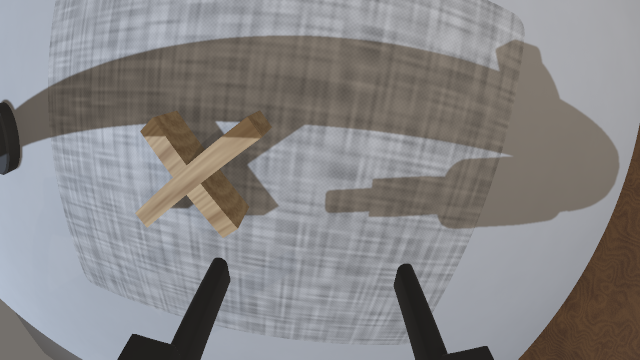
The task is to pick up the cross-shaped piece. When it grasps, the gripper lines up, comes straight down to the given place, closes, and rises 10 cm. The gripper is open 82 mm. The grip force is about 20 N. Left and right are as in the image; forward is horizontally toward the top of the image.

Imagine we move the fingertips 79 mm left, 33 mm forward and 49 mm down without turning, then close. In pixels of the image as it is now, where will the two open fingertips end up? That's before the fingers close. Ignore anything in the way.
(140, 176) and (250, 179)

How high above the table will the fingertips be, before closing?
27 mm

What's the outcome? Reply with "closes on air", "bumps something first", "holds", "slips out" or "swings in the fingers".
holds

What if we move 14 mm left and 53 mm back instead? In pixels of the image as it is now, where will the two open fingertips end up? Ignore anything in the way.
(225, 332) and (358, 339)

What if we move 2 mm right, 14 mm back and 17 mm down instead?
(244, 272) and (387, 276)

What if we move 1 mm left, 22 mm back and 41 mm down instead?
(251, 257) and (375, 260)
